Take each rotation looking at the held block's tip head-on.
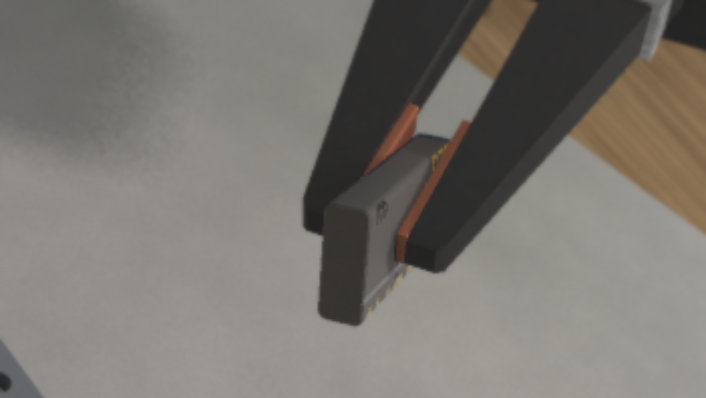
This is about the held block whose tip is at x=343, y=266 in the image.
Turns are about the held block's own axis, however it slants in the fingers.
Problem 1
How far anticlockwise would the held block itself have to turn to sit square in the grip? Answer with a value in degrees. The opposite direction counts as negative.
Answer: -7

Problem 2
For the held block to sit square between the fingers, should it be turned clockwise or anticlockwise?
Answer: clockwise
